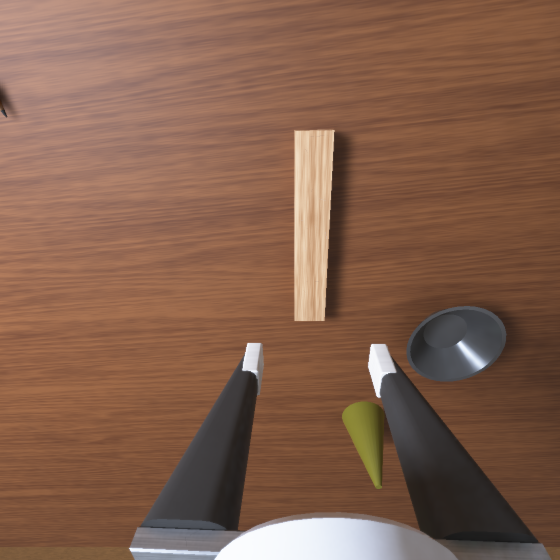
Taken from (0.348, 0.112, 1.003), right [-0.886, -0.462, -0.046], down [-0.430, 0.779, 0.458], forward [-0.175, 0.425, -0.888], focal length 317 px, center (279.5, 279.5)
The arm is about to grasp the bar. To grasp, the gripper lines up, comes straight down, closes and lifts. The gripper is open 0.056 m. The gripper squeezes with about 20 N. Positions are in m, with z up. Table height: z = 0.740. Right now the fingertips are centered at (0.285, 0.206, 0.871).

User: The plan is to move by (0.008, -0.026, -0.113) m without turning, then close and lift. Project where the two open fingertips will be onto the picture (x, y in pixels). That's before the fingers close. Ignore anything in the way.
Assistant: (280, 236) and (350, 235)

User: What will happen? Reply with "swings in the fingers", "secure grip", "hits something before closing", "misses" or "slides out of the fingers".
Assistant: misses
